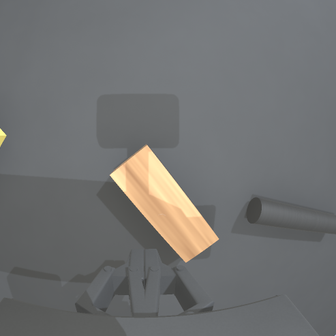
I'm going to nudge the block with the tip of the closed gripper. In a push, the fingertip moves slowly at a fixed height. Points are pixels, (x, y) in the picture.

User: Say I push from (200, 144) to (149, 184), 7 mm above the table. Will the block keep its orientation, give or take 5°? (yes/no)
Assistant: no
